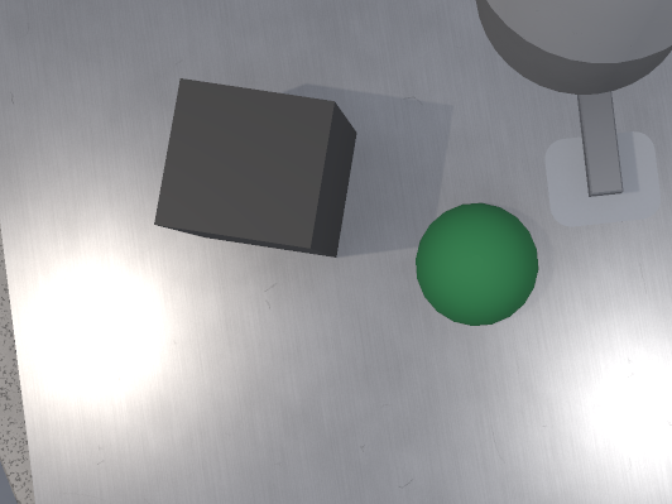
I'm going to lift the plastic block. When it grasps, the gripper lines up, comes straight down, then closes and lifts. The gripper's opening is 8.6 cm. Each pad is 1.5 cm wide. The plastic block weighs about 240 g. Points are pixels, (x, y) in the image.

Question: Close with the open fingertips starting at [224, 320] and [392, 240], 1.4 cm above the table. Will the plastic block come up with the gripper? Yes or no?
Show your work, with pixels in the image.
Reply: Way in: clear.
The fingers overlap it by 5.3 cm from their tips.
They meet a corner or a slope.
That's too steep for friction to hold.
Answer: No
